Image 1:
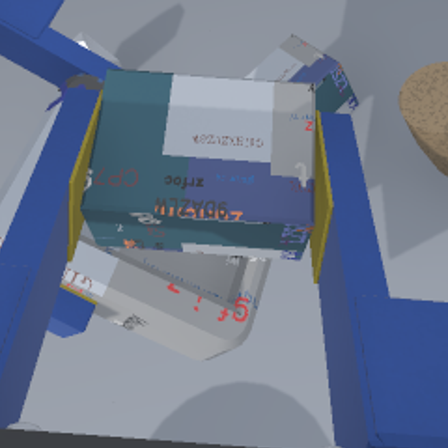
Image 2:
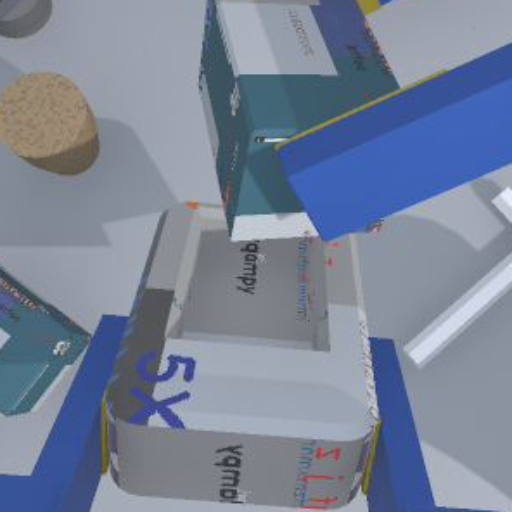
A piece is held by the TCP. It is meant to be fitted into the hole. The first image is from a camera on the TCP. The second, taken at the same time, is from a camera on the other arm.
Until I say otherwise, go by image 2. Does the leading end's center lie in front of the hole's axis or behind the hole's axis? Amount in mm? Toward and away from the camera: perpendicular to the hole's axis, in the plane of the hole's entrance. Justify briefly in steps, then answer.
Image 2: leading end at (281,155), hole at (254,269)
Image 1: leading end at (205,186), hole at (179,211)
Let g be the gap along the axis, d the offset away from image 2's camera, and s the offset to the right in image 2
s ≈ 3.3 mm
In image 2 it looks 23.6 mm out along the axis: 0.78 g + 0.62 d - 0.01 s = 23.6
In image 1 it looks 0.8 mm across the axis (right is positive): 0.95 d + 0.31 s = 0.8
Solving: g = 30.5 mm, d = -0.2 mm
=> in front, 0.2 mm
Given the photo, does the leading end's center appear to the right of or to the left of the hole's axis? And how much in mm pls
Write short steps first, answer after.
Leading end at (281,155), hole at (254,269)
Gap along the axis ≈ 30.4 mm
Pushed straight in, it lands at (268,271)
Its miss has a component of 14.4 px to the right
Scale that way ≈ 4.37 px/mm
Offset = 14.4 / 4.37 = 3.3 mm
=> right, 3.3 mm
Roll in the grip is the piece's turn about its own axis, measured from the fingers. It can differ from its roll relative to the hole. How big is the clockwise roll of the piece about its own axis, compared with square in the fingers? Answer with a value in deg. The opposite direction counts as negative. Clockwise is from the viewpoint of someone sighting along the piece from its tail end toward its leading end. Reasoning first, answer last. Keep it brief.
Across its leading end, its midline runs from (216,157) to (343,153)
Square in the fingers, that would run from (216,157) to (343,154)
So it's rolled about 0°
=> 0
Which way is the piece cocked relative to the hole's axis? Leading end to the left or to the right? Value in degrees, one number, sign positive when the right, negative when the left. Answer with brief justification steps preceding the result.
Leading end at (281,155)
20 mm back along its center line: (300,78)
If it were straight, that would be at (292,63)
The difference has a component of 9.4 px to the right
At about 5.38 px/mm, that's 9.4 / 5.38 = 1.7 mm
Its tail end leans asin(1.7 / 20) = 5° that way, so its leading end points to the left
=> -5
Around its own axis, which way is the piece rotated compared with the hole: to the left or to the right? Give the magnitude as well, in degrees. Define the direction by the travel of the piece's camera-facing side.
right, 16°
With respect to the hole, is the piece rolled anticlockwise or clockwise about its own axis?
anticlockwise
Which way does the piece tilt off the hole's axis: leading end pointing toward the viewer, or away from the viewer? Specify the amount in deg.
away, 15°
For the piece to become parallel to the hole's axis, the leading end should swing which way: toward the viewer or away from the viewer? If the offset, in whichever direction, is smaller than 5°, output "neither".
toward
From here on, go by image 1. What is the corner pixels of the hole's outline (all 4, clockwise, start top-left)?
(126,127), (270,195), (236,303), (76,229)
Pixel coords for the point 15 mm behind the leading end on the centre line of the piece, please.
(205,162)
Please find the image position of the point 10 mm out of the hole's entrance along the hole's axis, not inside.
(188,200)
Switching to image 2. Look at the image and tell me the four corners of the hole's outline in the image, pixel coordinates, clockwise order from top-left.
(201,211), (314,221), (320,344), (175,331)
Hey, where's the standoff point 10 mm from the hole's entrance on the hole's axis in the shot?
(257,234)
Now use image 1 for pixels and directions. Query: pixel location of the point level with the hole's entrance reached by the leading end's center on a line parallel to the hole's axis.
(173,223)
